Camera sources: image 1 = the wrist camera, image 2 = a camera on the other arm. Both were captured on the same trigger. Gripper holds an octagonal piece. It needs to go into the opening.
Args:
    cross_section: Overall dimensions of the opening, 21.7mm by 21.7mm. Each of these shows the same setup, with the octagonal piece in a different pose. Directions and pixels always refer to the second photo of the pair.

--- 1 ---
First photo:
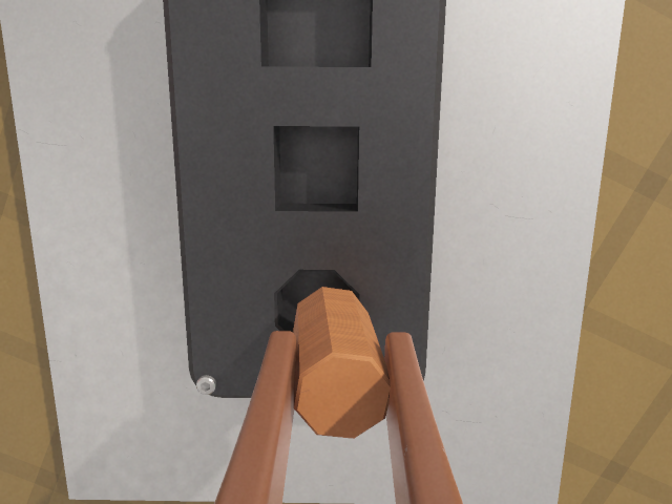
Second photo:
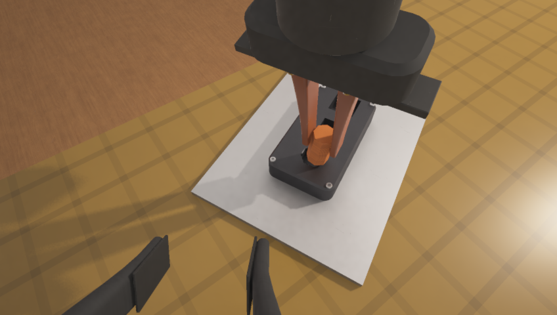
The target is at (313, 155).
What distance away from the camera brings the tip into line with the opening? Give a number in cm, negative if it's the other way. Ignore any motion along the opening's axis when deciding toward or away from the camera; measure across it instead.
0.26

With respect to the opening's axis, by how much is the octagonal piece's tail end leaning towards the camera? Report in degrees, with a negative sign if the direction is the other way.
4

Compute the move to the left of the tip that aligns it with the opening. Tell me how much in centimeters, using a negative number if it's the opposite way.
0.32

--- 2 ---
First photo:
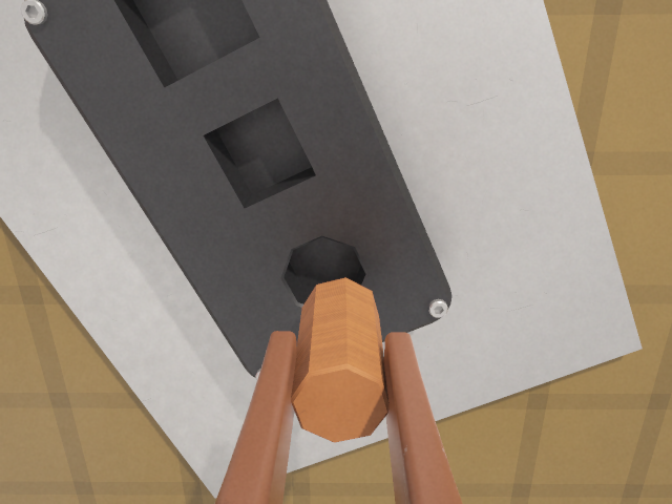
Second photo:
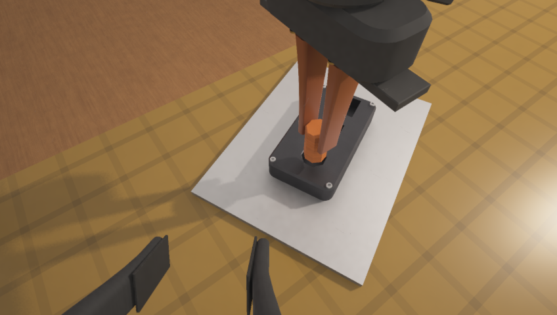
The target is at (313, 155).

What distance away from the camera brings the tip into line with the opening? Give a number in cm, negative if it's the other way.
0.62

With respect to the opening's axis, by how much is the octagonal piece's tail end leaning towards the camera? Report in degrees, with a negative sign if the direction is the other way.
1

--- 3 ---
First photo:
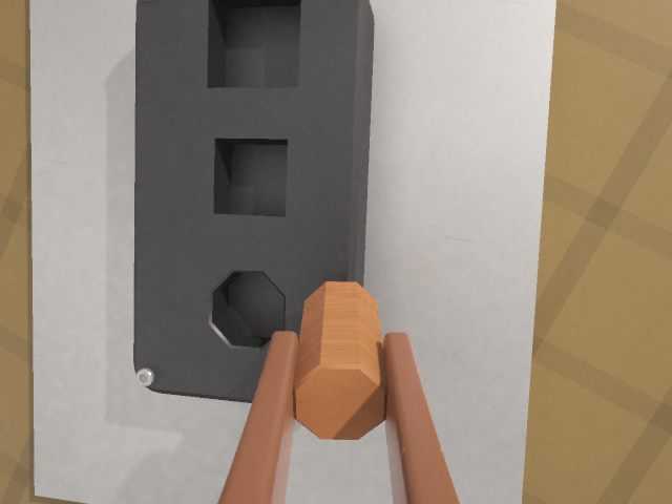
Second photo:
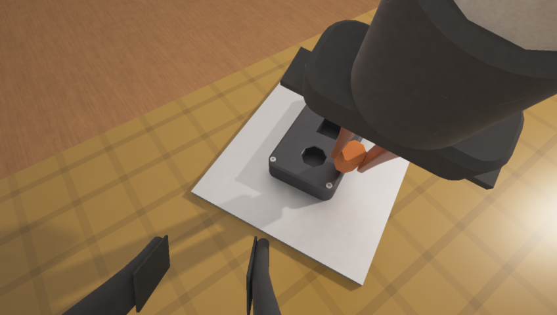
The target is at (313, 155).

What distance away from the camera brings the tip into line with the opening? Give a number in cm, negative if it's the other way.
0.39

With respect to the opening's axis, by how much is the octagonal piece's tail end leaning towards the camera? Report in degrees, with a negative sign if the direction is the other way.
21

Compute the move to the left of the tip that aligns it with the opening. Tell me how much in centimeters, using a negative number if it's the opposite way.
2.86
